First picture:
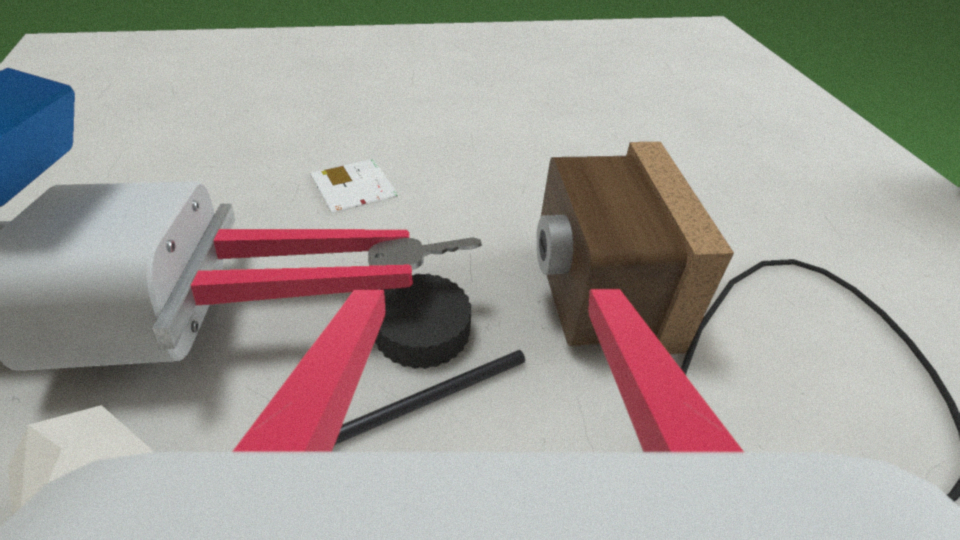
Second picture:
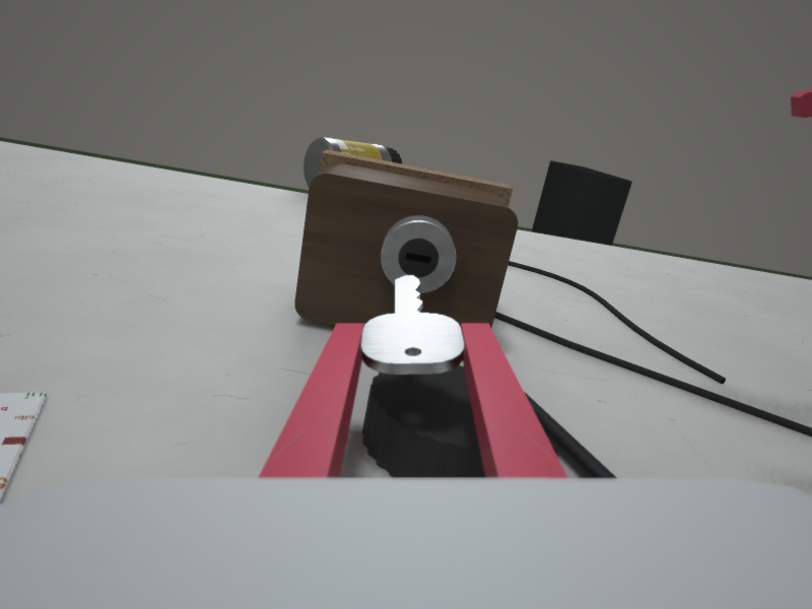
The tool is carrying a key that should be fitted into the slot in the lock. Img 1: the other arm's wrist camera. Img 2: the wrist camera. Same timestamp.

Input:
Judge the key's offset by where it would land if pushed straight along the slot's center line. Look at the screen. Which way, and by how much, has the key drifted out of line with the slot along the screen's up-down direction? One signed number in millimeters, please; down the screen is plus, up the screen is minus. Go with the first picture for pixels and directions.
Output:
-2 mm

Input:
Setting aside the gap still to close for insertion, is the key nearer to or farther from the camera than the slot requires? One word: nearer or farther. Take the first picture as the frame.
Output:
farther

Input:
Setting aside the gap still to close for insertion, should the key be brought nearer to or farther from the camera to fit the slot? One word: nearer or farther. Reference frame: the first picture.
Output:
nearer

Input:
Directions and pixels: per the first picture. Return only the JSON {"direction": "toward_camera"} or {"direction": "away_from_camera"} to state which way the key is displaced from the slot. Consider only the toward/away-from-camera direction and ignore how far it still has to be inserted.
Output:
{"direction": "away_from_camera"}

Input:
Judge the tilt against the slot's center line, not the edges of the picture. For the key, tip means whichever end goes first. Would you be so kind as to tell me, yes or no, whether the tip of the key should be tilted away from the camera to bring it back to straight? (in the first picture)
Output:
Yes

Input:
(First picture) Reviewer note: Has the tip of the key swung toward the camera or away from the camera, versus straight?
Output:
The tip has swung 2° toward the camera.

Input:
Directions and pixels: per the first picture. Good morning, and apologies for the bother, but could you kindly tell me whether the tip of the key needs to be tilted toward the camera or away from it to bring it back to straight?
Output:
Away

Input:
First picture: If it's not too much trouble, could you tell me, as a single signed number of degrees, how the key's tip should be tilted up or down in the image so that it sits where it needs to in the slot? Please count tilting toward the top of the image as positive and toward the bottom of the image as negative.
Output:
-7°
